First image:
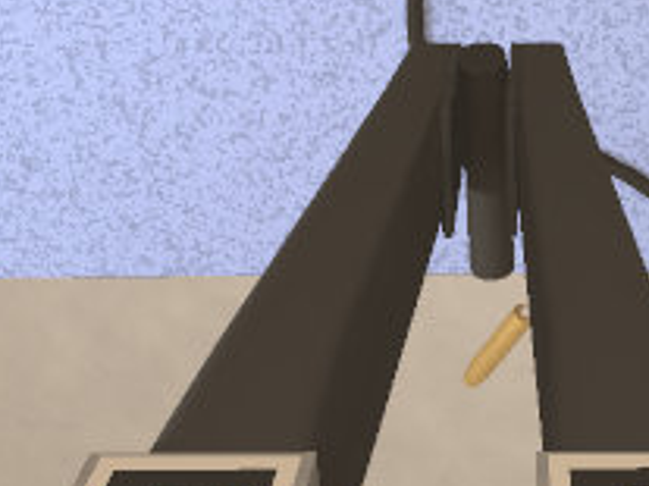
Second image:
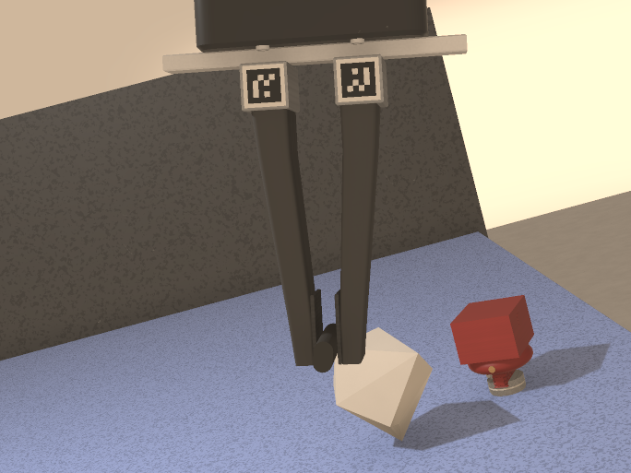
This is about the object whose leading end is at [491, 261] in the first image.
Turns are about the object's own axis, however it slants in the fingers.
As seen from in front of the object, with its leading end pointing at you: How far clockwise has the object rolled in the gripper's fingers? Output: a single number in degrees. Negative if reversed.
8
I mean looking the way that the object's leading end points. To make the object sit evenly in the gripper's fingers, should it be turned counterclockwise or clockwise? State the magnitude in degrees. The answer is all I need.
8° clockwise
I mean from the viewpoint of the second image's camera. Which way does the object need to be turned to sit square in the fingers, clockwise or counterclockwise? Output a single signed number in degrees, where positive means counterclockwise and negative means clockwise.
8
